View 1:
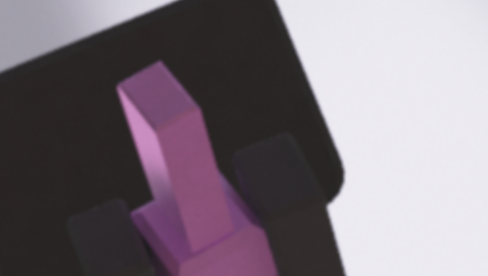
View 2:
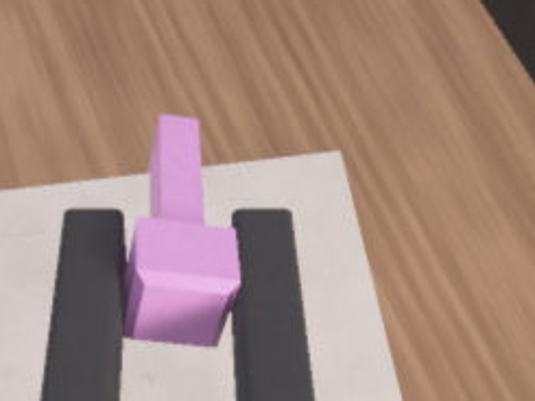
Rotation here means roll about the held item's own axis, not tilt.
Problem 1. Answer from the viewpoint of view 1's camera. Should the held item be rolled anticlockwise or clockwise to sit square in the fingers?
Clockwise

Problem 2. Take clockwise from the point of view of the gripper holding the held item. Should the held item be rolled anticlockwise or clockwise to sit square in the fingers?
Anticlockwise

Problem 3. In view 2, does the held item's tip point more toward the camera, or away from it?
Away
